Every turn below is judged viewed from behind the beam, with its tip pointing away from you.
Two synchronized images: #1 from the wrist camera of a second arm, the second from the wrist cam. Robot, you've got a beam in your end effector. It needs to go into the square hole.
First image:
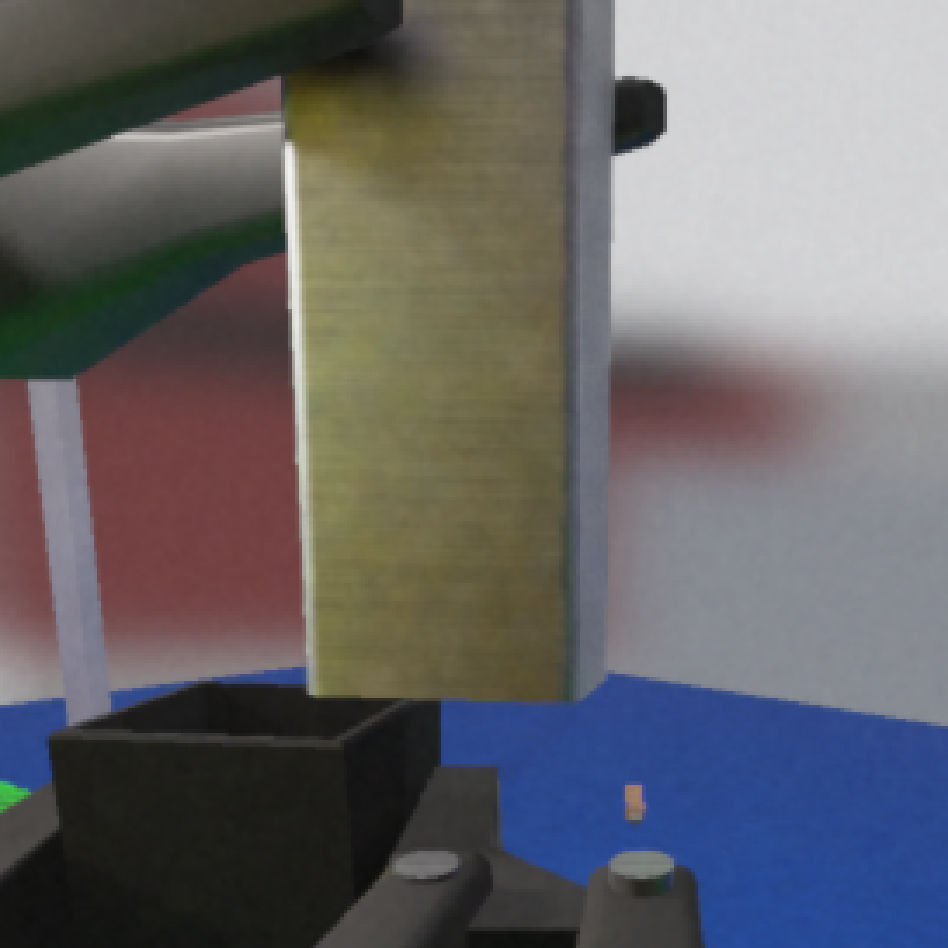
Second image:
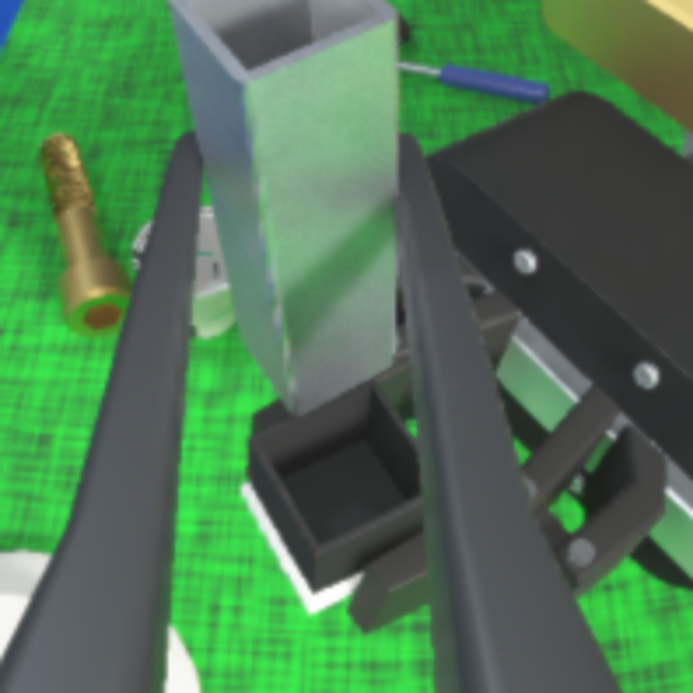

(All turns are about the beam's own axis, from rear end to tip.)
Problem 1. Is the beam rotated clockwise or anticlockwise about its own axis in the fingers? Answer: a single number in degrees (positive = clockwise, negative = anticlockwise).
-29
